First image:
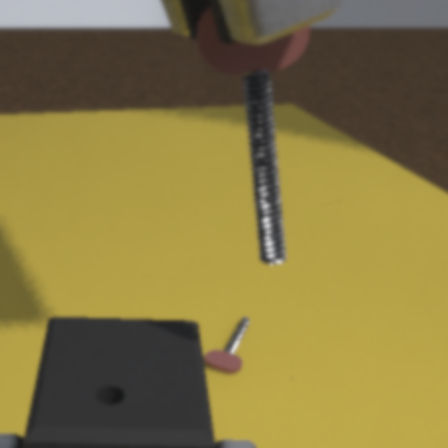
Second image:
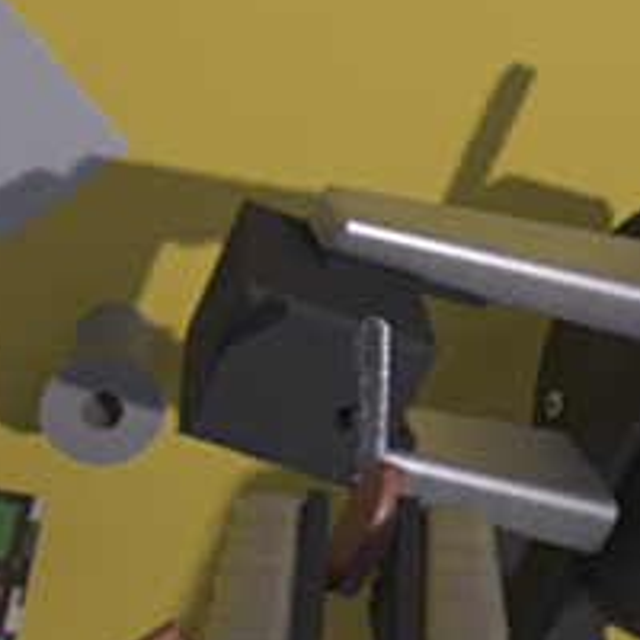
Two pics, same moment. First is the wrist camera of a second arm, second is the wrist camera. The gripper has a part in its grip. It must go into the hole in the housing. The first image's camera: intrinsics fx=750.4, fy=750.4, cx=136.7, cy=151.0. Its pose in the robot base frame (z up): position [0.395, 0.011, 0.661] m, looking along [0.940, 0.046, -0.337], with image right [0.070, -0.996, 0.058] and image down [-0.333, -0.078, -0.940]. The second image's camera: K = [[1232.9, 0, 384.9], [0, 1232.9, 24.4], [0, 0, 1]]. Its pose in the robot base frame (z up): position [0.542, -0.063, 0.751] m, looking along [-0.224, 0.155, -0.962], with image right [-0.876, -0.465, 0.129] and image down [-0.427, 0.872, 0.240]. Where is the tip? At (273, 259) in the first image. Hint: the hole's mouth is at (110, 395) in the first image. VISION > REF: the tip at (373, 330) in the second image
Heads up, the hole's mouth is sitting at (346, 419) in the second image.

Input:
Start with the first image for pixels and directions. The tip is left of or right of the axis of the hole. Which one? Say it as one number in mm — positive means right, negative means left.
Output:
21.7
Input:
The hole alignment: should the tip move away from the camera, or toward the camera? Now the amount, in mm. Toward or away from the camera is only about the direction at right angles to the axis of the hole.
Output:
toward, 10.2 mm
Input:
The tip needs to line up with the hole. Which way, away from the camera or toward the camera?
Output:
toward
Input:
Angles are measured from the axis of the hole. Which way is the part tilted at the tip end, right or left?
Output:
Right
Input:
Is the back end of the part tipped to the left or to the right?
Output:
left
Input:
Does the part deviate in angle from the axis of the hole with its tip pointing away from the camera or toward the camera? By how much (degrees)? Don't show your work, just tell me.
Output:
toward, 3 deg
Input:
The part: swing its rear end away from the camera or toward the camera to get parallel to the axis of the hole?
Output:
toward
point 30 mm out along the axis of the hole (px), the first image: (115, 199)
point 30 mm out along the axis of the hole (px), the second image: (367, 560)
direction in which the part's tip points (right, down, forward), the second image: [0.02, -0.38, 0.93]
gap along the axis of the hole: 18.0 mm
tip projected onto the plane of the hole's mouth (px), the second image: (360, 266)
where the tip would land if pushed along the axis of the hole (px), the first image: (261, 366)
